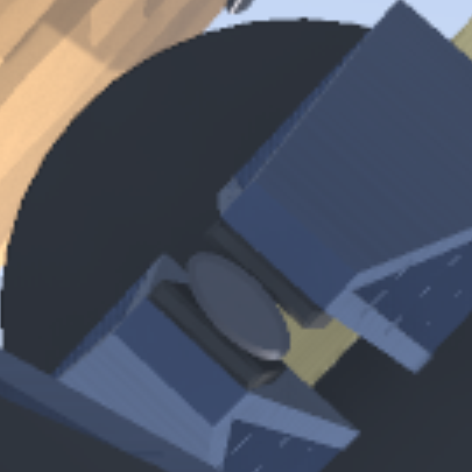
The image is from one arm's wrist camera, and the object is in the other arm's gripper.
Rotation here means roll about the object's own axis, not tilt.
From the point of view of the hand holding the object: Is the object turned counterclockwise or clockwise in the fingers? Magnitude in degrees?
4° counterclockwise

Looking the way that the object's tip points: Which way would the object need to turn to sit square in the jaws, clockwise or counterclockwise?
Clockwise

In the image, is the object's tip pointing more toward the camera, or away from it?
Toward
